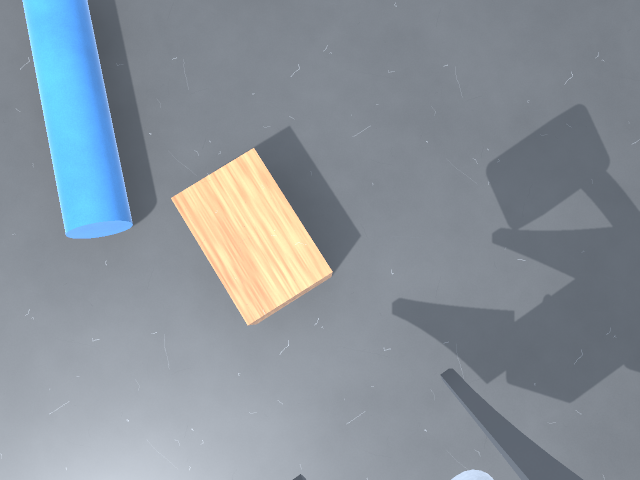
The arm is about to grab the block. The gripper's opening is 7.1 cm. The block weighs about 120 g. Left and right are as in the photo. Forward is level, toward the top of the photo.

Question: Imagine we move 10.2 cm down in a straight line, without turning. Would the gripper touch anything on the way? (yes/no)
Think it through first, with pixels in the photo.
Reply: Path of the gripper's tip: (373, 426) to (357, 391)
Height above the table: 11.6 cm to 1.4 cm
Nothing is in the way.
Answer: no
